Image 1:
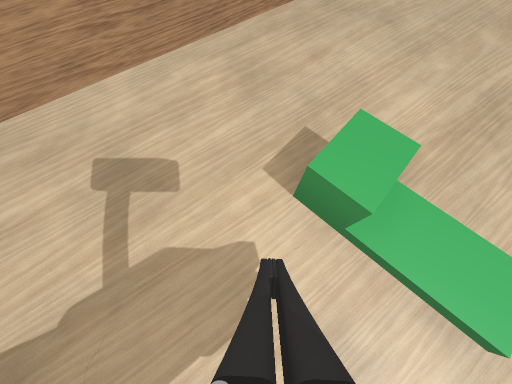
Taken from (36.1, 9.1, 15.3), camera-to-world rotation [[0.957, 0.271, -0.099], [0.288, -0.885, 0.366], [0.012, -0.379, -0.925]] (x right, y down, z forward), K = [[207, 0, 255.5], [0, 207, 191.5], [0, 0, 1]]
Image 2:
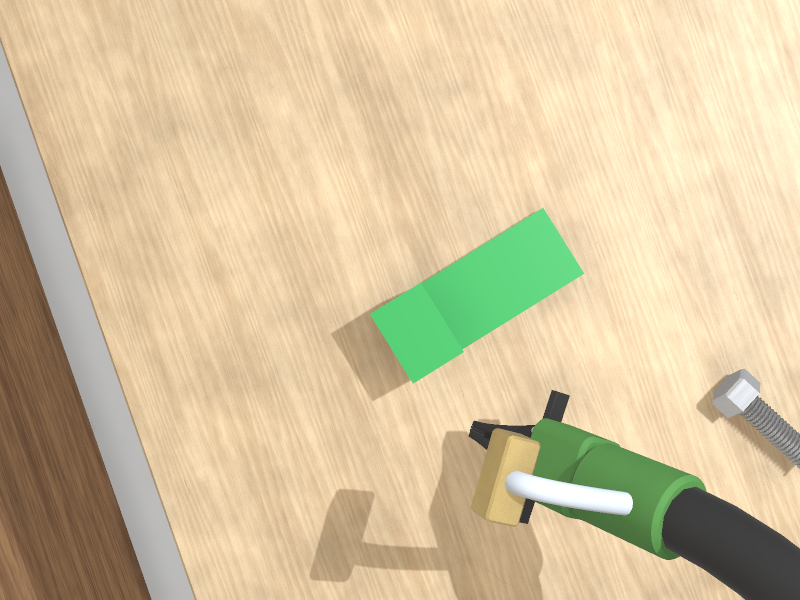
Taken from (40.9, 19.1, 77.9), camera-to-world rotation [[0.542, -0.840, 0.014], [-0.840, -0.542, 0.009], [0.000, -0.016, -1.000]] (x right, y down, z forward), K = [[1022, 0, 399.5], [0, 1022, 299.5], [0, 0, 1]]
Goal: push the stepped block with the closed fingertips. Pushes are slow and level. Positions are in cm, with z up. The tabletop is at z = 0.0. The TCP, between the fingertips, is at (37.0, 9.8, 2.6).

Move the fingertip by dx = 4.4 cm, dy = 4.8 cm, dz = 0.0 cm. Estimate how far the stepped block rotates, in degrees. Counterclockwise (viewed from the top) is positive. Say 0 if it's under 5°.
0

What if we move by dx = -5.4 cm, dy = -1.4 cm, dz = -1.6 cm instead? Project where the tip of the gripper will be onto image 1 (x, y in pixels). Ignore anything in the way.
(182, 265)

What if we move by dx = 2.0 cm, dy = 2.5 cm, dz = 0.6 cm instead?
(316, 234)

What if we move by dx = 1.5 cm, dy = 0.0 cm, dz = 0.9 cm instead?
(299, 276)
